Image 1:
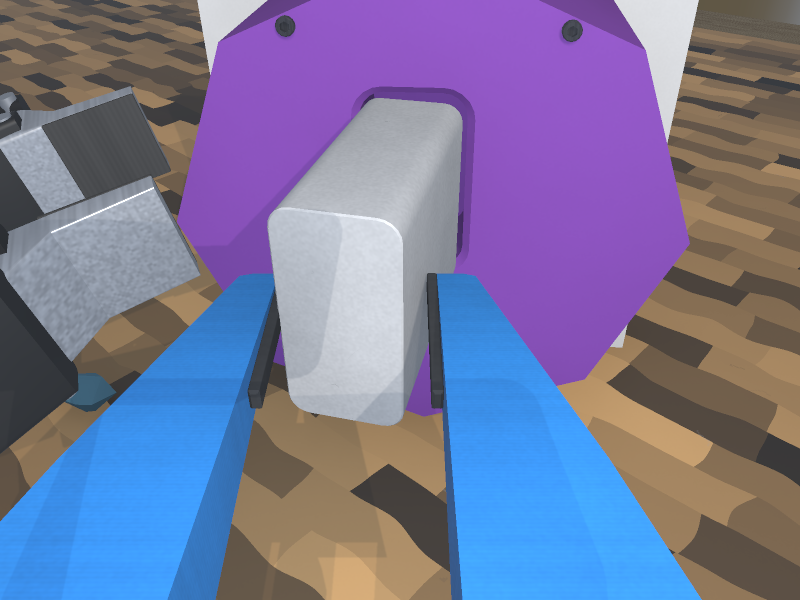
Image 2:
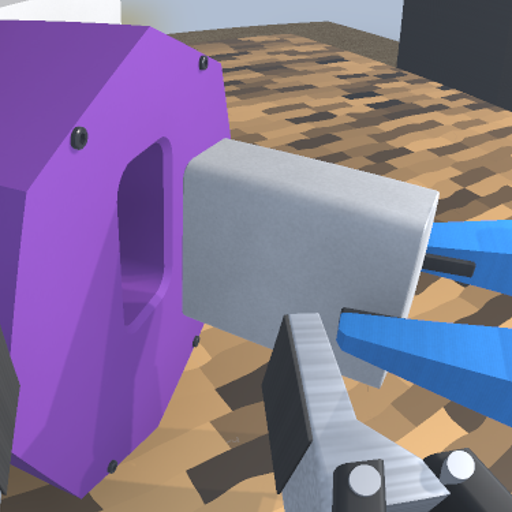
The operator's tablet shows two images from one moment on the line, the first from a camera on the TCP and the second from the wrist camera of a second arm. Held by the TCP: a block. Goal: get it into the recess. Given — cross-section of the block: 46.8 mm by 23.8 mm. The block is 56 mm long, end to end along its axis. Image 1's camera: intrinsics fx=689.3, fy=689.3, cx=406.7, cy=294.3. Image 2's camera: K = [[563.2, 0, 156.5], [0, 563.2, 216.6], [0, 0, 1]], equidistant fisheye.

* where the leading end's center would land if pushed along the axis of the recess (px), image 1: x=417, y=164

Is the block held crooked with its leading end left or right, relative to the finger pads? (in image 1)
right

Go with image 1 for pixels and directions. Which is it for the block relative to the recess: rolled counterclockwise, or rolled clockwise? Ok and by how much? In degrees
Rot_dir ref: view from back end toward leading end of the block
clockwise, 1°

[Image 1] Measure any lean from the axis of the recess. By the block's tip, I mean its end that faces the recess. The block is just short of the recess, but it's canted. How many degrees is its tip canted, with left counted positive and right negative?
-8°
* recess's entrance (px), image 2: x=148, y=238
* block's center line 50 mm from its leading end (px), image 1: x=350, y=307
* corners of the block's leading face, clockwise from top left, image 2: x=182, y=164, x=229, y=133, x=222, y=278, x=181, y=321
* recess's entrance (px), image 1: x=412, y=187
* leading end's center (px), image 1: x=411, y=193
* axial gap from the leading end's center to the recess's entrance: 16.6 mm
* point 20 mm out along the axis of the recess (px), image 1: x=405, y=223

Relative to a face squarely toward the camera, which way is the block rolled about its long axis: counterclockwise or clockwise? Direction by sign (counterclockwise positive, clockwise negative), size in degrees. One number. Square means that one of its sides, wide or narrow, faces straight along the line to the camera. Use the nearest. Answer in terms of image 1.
25
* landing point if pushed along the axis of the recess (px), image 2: x=150, y=216

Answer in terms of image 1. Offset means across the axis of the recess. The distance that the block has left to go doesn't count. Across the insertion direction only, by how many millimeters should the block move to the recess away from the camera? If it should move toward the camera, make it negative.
+6.7 mm

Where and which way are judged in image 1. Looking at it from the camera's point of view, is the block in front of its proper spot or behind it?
front
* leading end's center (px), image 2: x=205, y=229
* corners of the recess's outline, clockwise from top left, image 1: x=357, y=93, x=468, y=96, x=461, y=268, x=366, y=263
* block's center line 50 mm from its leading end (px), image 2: x=386, y=286

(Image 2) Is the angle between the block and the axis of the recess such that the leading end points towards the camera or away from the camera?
away

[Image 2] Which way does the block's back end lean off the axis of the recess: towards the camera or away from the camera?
towards
